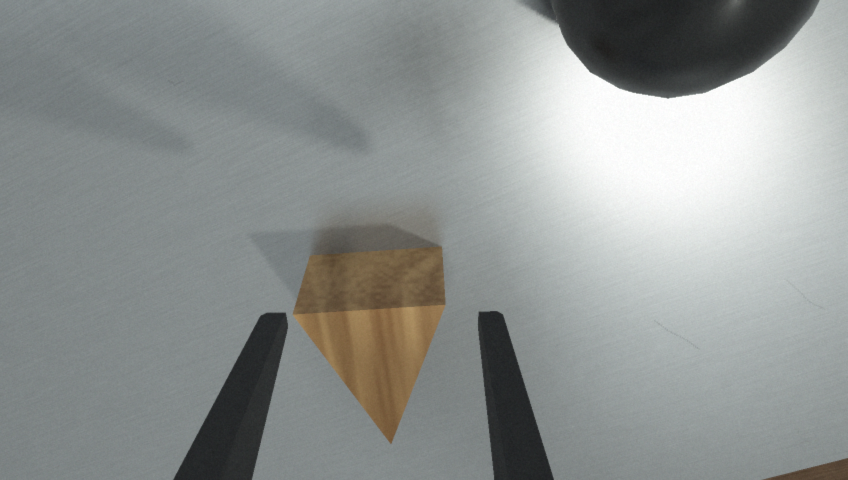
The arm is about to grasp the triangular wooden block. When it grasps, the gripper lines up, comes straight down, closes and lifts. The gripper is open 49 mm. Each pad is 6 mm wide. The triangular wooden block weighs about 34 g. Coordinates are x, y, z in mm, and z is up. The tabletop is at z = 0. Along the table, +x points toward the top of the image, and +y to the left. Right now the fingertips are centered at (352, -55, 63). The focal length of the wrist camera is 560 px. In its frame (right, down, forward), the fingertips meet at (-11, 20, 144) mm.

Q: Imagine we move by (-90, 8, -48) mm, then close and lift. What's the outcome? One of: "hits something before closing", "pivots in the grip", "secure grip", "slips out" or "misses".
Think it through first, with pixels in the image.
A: Open fingertips: (320, 410) and (438, 409)
Their height above the table: 15 mm
Way in: clear.
The fingers overlap it by 19 mm from their tips.
Width at the pads: 1 mm
Once gripped, the pads press on it about 20° from head-on.
Weight: about 34 g
Center of mass: (380, 326), 44 mm horizontally from the middle of where it's gripped
The pads can hold that.
Answer: secure grip

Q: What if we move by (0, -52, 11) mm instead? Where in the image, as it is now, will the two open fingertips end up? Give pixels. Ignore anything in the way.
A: (495, 348) and (698, 347)

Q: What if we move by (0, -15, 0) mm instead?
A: (347, 318) and (538, 317)

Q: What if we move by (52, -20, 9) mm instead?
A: (346, 144) and (599, 143)

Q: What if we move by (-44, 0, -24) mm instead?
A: (318, 374) and (465, 373)

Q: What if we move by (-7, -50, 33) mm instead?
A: (493, 446) and (722, 444)

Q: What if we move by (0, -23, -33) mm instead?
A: (382, 249) and (542, 248)

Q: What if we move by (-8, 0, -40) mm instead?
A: (313, 258) and (464, 257)

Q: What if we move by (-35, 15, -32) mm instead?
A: (275, 336) and (420, 335)
